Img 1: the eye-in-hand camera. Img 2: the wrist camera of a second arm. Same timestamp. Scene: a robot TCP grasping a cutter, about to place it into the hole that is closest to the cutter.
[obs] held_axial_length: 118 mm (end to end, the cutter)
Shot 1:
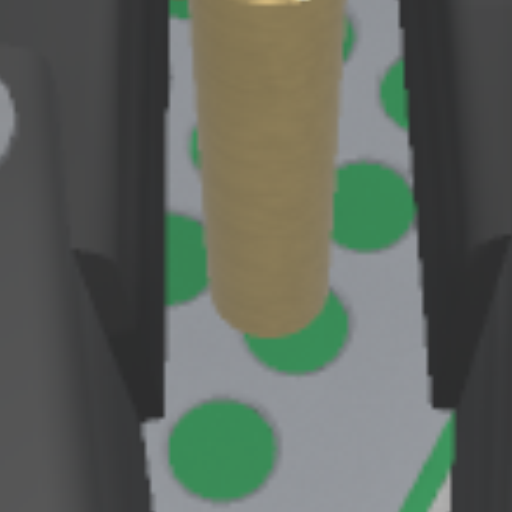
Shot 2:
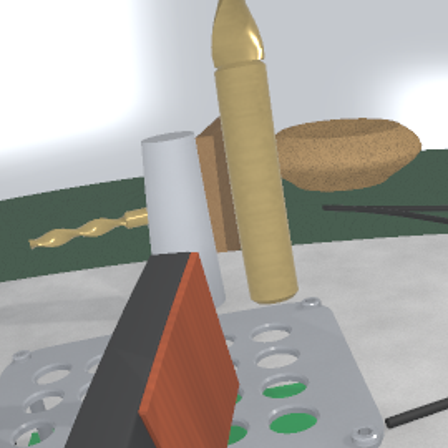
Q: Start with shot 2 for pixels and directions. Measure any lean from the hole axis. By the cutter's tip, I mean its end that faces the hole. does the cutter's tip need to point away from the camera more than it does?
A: yes
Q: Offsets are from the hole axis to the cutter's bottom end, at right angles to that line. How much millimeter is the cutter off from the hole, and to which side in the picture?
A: 1 mm to the right
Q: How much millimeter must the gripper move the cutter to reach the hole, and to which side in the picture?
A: 1 mm to the left
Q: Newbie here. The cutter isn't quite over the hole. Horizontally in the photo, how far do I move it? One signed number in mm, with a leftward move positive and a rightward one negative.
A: +1 mm
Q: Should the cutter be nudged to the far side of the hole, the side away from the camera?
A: Yes
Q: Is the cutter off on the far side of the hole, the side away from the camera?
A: No
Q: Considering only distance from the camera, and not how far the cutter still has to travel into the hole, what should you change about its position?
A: Move it farther from the camera
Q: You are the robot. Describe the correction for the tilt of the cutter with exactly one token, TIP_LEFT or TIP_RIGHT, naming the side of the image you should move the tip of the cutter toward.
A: TIP_LEFT
